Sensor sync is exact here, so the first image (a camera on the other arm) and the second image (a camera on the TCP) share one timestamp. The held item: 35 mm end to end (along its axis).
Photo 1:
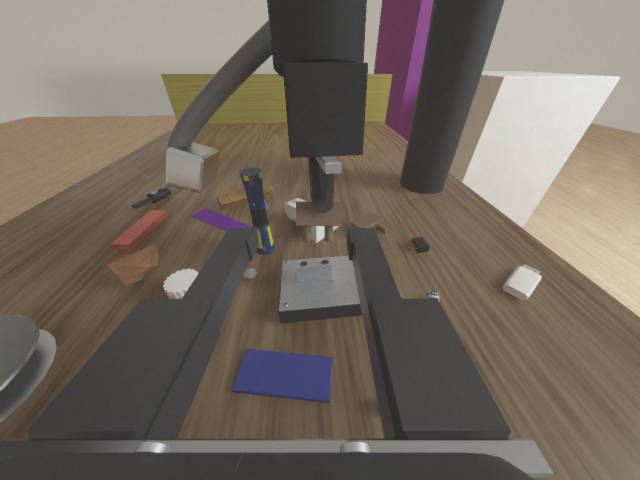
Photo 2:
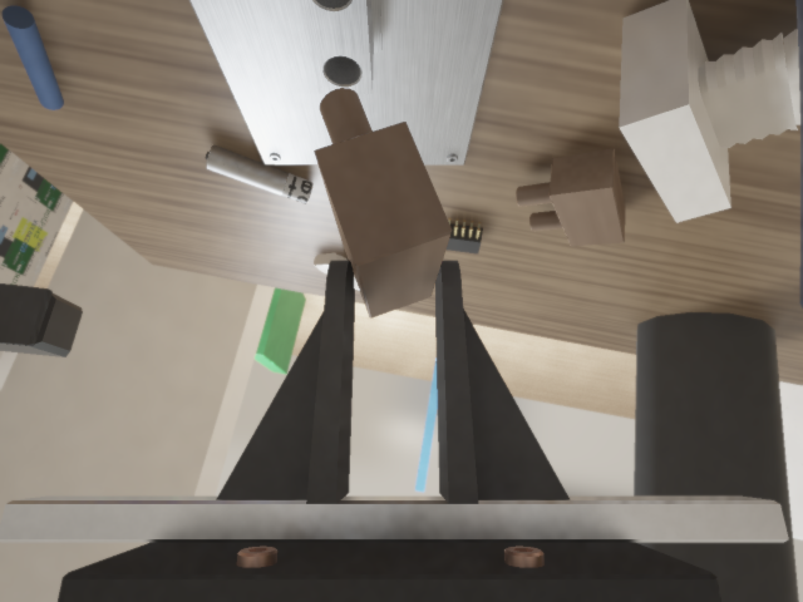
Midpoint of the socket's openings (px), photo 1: (313, 262)
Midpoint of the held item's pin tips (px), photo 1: (317, 241)
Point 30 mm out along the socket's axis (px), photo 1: (312, 233)
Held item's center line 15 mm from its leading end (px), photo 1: (317, 224)
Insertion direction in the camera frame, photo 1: [0.02, 0.88, 0.47]
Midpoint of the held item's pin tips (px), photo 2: (344, 133)
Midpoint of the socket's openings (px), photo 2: (337, 34)
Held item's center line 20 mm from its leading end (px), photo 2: (376, 217)
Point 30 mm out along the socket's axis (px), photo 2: (330, 155)
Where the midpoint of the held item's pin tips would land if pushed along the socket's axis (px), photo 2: (347, 53)
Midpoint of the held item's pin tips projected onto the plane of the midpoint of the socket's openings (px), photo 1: (318, 261)

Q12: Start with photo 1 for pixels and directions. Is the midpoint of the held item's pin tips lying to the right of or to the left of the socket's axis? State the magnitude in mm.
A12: 4 mm right

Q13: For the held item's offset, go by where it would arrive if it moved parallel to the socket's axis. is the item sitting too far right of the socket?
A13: yes

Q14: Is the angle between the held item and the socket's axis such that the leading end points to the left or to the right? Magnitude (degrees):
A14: 3° left

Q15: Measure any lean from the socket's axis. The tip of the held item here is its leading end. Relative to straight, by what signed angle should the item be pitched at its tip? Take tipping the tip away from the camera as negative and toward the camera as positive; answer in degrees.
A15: -21°

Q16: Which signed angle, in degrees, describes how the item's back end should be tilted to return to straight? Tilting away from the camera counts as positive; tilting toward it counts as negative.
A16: -21°

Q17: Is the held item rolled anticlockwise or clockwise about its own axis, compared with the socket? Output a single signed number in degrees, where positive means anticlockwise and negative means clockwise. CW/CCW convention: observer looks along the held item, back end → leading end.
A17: 1

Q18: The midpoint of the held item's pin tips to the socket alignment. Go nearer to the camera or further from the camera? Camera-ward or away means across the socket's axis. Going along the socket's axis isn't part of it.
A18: Nearer

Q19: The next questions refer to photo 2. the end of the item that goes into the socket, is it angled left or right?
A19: left
